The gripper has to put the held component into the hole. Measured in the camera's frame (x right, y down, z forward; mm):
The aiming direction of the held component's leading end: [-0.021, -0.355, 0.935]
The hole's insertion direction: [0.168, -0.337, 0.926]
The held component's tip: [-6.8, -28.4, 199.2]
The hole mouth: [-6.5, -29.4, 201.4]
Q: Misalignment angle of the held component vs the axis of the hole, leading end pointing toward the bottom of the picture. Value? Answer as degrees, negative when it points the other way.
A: -1
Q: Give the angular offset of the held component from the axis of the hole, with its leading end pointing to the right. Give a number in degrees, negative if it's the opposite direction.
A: -11
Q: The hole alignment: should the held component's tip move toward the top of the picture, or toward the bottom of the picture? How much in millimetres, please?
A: 0 mm
